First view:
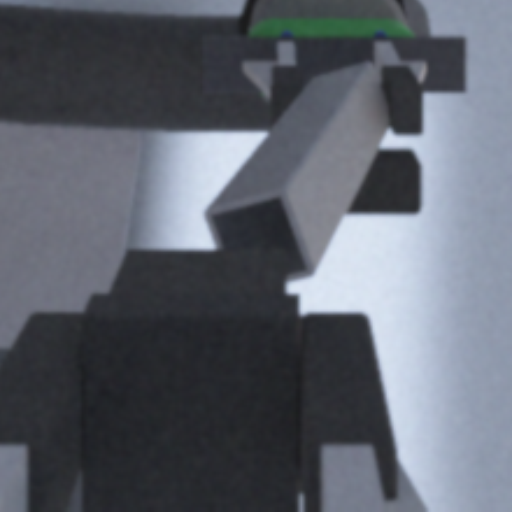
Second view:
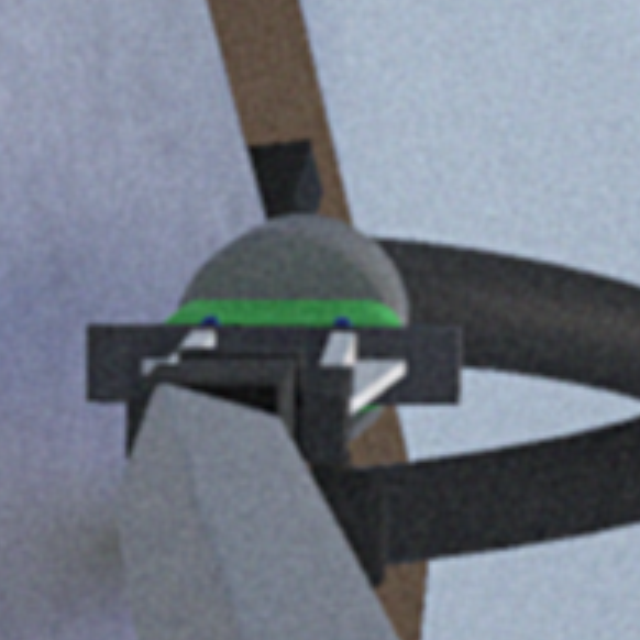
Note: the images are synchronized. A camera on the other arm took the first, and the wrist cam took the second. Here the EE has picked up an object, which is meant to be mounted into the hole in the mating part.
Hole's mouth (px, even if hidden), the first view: [207, 327]
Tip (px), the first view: [258, 242]
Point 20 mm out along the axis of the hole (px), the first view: [215, 277]
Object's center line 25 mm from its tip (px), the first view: [288, 197]
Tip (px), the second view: [198, 464]
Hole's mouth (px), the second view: [224, 437]
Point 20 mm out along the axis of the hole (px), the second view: [208, 460]
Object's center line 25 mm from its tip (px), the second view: [220, 527]
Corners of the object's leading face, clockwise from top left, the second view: [157, 381], [285, 419], [238, 543], [110, 509]
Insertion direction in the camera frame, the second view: [0.00, -0.01, 1.00]
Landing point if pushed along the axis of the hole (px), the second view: [256, 378]
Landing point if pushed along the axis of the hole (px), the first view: [249, 406]
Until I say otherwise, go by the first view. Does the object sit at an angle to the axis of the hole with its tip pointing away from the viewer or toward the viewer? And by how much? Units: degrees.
8 deg away
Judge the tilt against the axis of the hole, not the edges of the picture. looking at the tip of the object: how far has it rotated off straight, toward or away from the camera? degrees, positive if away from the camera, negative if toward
+8°
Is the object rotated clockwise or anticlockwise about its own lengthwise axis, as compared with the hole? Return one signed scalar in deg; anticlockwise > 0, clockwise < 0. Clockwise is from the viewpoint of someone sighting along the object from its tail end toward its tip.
-20
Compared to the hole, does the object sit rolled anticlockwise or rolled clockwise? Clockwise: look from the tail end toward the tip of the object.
Clockwise
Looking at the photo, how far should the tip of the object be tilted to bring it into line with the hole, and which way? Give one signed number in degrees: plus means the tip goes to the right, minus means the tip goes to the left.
14°
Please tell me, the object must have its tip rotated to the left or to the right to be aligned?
To the right.
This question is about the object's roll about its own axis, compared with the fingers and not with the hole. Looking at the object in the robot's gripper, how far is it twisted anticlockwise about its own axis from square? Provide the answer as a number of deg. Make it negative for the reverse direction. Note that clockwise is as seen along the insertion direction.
-21
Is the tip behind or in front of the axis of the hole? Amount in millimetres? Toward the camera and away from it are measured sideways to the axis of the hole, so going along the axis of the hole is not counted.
11 mm behind
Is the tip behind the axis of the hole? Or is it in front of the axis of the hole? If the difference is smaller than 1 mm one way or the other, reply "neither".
Behind
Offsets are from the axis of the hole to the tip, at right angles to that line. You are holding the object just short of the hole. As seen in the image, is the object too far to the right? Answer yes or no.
Yes
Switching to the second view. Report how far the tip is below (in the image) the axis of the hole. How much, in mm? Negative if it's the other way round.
-12
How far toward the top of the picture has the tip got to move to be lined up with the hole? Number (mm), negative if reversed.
-12
